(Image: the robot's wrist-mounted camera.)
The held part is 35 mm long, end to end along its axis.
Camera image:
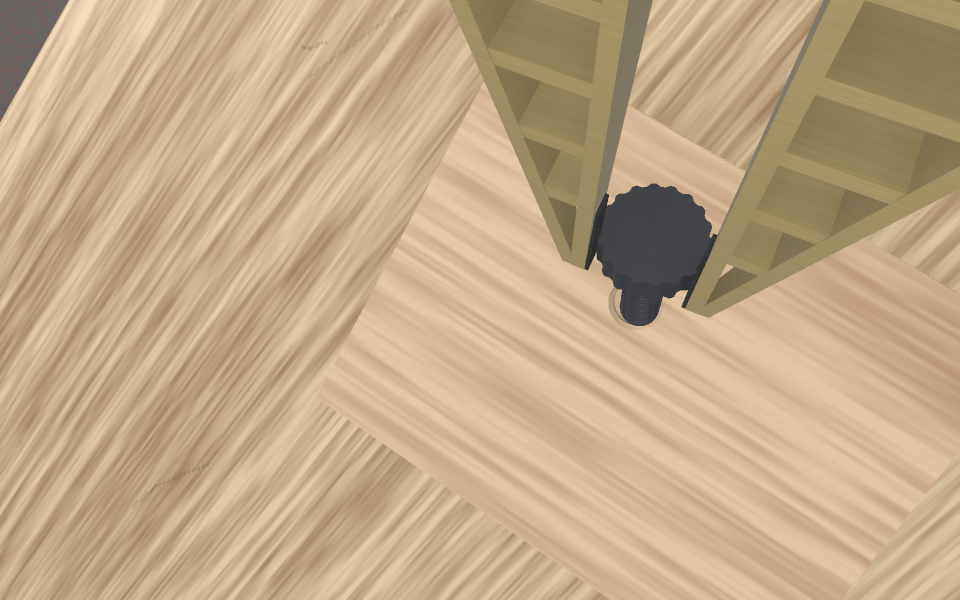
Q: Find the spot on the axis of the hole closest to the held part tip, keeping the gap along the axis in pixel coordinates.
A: (633, 306)
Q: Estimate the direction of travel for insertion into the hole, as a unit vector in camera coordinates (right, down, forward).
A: [0.29, -0.15, 0.95]
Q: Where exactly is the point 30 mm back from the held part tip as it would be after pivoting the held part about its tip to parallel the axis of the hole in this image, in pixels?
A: (618, 336)
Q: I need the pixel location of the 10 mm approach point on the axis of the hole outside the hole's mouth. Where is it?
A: (629, 311)
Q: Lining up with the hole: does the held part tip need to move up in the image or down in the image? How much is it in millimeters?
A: 0 mm
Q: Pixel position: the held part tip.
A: (639, 308)
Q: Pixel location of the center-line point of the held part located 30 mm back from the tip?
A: (652, 246)
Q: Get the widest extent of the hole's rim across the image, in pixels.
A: 46 px
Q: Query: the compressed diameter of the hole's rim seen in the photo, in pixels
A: 44 px
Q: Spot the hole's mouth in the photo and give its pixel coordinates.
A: (635, 303)
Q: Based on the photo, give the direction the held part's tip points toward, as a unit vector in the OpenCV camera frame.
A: [0.10, 0.37, 0.92]
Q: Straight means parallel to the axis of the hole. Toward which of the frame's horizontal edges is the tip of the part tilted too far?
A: Toward the bottom edge
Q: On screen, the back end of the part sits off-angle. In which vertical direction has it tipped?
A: Up
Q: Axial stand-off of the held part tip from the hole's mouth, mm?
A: Can't tell exactly from nearly end-on: about 0 to 17 mm. A side view would help.
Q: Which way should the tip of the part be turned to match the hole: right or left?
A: Right
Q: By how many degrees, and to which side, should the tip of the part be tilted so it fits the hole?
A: 9° to the right
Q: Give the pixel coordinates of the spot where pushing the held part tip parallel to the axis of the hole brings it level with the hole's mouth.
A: (641, 306)
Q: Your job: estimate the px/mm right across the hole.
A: 4.8
